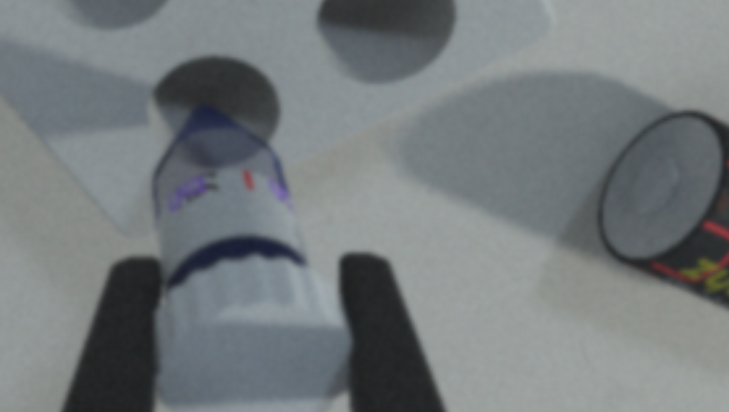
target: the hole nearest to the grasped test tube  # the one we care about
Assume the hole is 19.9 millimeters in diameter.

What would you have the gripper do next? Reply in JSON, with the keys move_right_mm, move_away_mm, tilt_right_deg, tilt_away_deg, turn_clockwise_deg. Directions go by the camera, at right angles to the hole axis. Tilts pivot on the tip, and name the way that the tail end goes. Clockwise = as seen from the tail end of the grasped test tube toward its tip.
{"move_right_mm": 1.5, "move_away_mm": 0.8, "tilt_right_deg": -5, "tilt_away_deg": 0, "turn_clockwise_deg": 0}
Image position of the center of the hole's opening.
(214, 114)
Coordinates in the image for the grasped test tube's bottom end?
(204, 117)
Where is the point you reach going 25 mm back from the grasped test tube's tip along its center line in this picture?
(225, 224)
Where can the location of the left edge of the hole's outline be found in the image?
(147, 118)
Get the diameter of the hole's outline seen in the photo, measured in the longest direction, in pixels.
133
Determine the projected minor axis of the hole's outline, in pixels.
112
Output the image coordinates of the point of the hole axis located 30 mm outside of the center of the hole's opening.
(223, 244)
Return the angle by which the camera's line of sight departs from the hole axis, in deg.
34
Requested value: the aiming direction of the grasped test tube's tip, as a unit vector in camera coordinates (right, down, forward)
[-0.12, -0.67, 0.73]
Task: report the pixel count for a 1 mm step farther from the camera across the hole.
5.7
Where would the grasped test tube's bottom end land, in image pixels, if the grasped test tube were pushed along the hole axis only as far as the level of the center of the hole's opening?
(203, 110)
